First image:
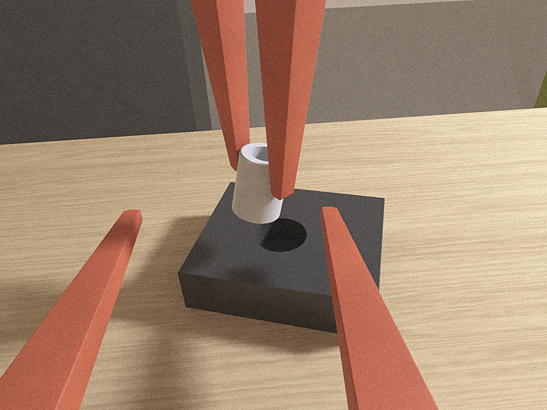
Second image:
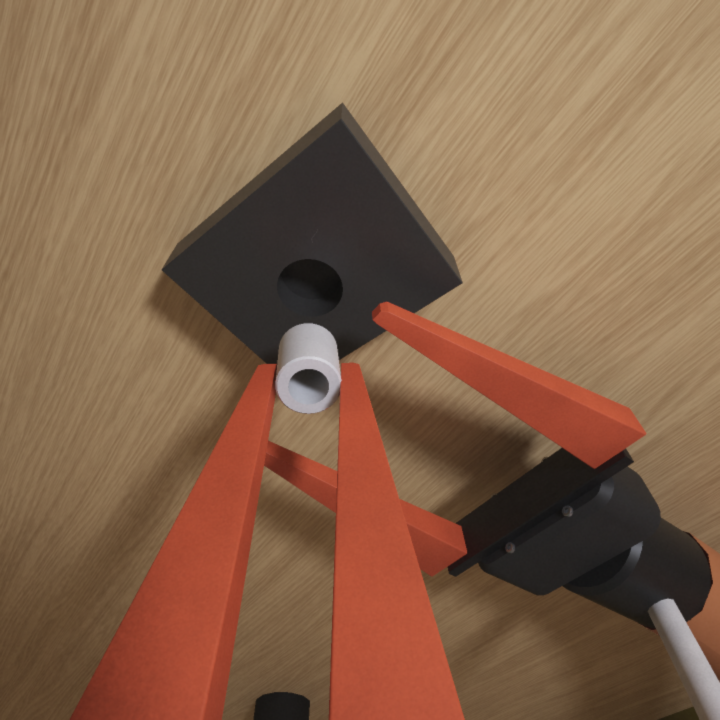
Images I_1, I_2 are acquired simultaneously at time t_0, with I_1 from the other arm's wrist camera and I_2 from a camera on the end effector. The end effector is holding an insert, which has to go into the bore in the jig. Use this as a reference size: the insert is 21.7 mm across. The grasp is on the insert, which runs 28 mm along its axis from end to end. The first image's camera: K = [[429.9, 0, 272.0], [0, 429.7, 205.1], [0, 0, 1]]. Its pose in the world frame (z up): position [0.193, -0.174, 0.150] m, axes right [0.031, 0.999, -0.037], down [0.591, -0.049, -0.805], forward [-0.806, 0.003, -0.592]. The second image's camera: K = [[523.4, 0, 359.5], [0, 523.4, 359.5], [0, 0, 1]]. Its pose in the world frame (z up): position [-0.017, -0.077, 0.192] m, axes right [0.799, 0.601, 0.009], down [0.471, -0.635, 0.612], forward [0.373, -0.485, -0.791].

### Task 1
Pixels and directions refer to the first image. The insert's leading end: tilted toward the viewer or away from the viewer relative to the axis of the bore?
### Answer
toward

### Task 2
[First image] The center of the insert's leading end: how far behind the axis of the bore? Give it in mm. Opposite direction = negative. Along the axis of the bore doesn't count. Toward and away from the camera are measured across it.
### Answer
-8.0

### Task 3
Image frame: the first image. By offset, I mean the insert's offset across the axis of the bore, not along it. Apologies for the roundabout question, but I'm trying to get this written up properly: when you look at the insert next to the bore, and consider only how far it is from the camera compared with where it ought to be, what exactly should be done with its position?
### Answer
Move it farther from the camera
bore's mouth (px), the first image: (280, 234)
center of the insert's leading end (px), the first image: (256, 209)
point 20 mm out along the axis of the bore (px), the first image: (279, 201)
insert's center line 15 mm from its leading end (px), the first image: (261, 180)
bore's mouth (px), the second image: (310, 288)
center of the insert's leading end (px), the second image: (308, 350)
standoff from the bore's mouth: 22.1 mm
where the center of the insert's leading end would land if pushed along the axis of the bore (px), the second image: (311, 317)
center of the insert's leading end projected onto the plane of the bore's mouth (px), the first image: (258, 246)

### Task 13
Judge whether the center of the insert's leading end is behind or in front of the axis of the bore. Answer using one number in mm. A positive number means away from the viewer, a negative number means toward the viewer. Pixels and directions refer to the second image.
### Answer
13.2

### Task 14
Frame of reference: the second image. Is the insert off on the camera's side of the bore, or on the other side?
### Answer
the other side
